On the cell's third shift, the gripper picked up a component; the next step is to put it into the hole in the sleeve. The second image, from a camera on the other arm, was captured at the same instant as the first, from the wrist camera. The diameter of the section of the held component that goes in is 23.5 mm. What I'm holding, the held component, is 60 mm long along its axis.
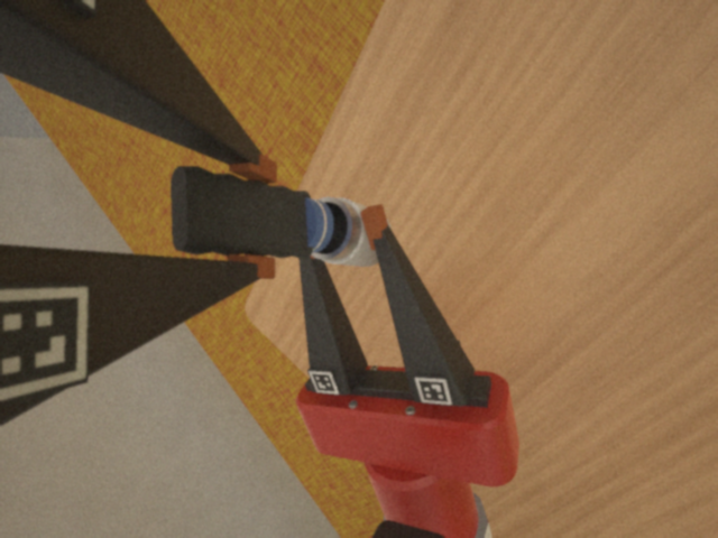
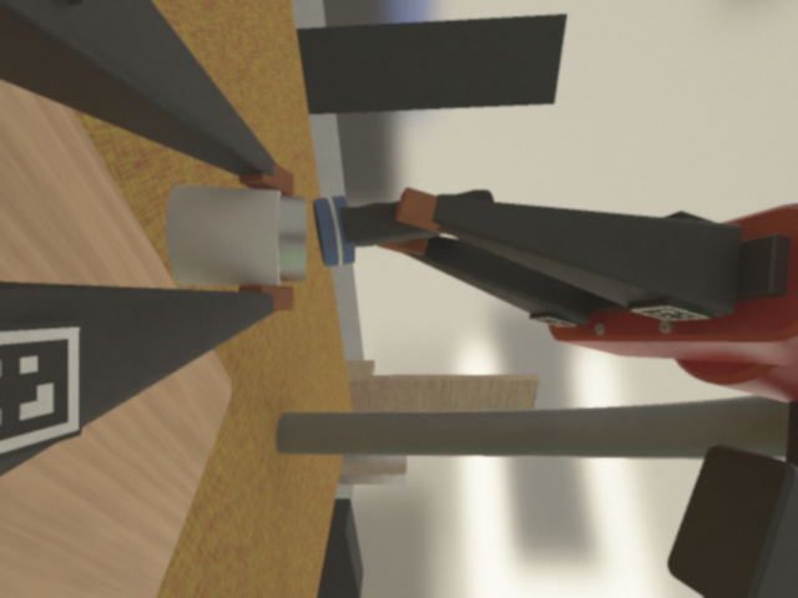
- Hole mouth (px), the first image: (325, 228)
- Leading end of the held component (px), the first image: (315, 226)
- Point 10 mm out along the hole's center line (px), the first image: (311, 224)
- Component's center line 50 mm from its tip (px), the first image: (207, 212)
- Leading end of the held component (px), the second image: (318, 233)
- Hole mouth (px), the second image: (305, 239)
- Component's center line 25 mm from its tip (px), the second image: (389, 223)
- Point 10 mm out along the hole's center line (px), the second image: (335, 241)
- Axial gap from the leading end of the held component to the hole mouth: 4.3 mm
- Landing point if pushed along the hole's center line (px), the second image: (305, 233)
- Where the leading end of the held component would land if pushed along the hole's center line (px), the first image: (321, 228)
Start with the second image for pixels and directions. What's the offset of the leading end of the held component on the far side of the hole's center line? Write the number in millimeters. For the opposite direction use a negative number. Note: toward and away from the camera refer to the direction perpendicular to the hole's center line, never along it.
+0.7
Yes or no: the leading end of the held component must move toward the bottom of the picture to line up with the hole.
Yes
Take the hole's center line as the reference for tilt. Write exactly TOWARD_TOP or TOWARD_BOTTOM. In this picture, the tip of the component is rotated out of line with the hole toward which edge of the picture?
TOWARD_BOTTOM
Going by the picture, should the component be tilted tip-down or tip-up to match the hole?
tip-up
